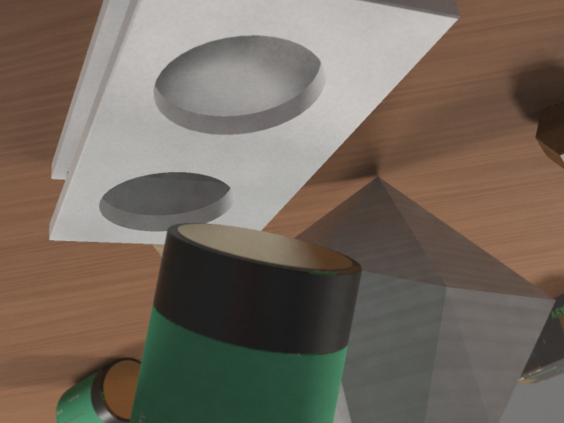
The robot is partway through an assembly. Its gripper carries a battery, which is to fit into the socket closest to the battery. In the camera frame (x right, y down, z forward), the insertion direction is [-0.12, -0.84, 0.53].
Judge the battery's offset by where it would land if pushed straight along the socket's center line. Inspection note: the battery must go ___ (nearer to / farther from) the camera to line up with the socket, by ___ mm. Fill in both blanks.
Farther from, 2 mm

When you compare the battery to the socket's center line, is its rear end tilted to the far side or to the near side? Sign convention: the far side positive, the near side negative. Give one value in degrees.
31

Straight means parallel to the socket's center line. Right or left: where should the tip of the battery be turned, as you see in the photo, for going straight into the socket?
left

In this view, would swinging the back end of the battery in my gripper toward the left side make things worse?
Yes
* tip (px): (264, 244)
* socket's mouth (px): (240, 90)
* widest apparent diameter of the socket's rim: 173 px
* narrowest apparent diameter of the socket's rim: 97 px
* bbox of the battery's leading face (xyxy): [168, 221, 362, 272]
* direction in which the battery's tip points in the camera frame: [0.19, -0.98, 0.02]
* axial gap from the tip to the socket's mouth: 33 mm
